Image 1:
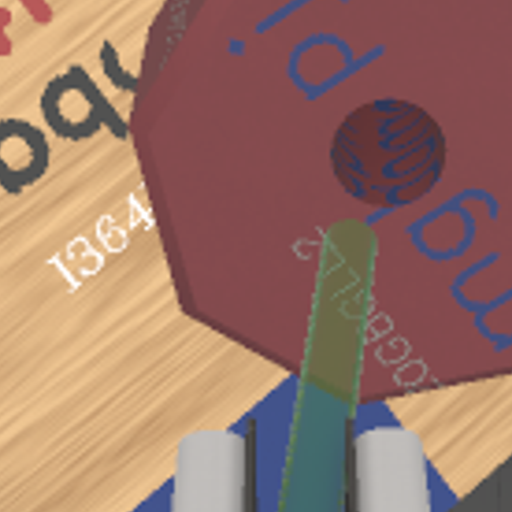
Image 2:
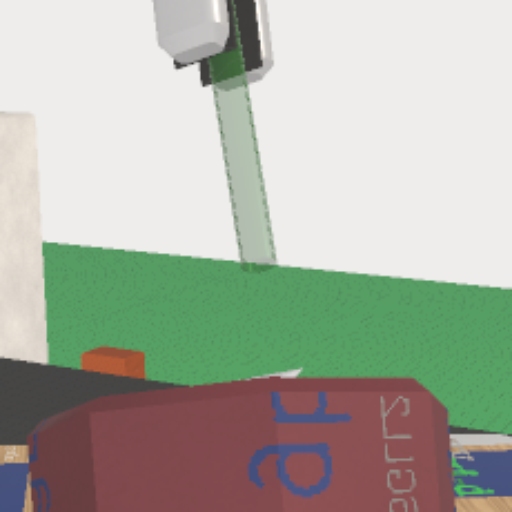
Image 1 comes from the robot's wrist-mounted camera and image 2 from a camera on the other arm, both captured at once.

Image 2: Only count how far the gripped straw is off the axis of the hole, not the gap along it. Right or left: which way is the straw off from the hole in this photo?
It's off to the right.
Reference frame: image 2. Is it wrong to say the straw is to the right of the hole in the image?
No
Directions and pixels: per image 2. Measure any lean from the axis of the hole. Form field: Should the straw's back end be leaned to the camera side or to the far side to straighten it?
The back end should be leaned 9° to the camera side.
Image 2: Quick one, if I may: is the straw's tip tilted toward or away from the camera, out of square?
Toward
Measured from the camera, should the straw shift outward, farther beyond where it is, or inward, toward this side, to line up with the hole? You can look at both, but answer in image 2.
Inward
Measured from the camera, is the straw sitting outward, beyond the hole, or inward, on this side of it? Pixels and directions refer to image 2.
Outward
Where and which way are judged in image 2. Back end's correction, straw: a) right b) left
a
